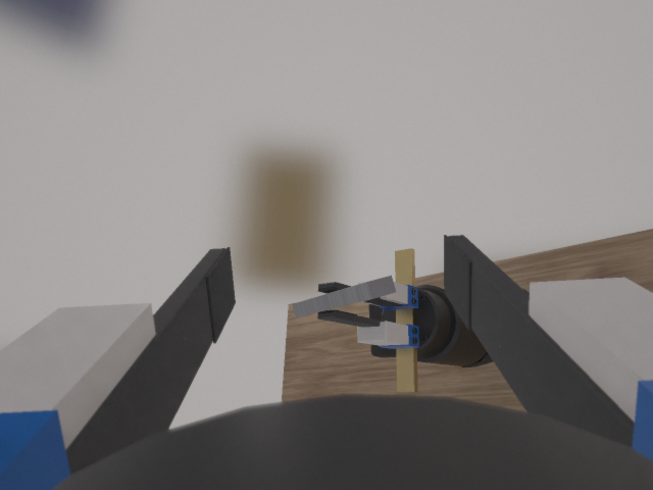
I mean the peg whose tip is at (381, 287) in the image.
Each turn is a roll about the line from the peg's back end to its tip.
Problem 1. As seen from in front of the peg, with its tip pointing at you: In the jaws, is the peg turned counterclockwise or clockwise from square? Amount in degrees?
19° counterclockwise
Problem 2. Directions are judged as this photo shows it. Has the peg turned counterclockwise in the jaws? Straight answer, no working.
yes
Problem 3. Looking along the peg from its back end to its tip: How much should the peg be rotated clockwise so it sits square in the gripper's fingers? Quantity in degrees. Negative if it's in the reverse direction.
-19
